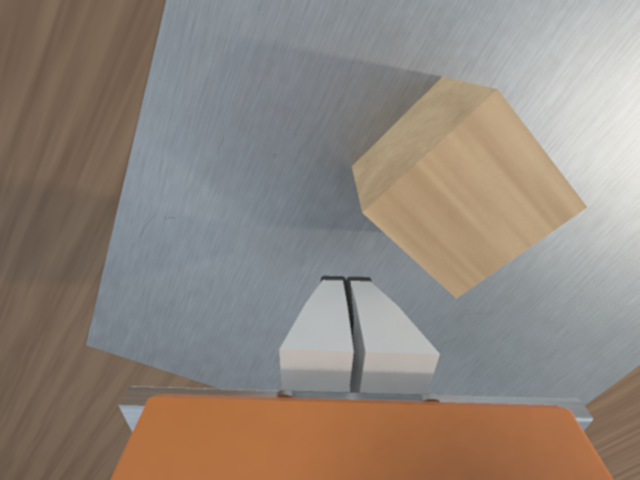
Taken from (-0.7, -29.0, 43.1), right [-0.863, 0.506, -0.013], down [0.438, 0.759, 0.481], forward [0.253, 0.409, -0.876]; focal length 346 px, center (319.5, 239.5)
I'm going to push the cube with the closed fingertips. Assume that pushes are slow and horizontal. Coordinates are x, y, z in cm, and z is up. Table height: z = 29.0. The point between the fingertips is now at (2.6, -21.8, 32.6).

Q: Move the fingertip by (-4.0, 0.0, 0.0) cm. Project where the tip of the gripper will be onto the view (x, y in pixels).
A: (445, 245)

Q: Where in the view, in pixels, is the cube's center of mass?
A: (449, 183)

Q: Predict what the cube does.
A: It slides, and turns counterclockwise by about 30° (seen from above).

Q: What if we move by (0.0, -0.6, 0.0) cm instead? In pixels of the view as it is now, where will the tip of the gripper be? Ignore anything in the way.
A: (336, 279)

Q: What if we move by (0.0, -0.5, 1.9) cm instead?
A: (340, 317)
